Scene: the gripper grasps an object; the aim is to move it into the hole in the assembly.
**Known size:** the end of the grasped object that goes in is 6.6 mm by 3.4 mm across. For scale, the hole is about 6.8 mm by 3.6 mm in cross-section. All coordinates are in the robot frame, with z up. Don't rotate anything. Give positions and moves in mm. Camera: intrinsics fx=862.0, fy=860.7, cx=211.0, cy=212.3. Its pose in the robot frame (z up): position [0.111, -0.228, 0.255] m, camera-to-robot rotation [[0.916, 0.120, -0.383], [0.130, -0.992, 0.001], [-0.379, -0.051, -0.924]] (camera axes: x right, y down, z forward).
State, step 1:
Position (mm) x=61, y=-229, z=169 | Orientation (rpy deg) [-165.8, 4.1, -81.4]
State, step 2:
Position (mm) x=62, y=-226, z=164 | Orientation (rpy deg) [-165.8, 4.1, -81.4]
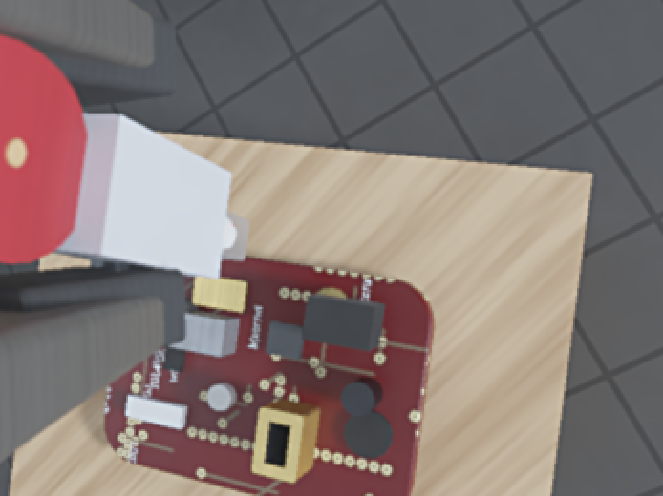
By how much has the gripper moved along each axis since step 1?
x=1, y=3, z=-5
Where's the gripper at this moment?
x=62, y=-226, z=164
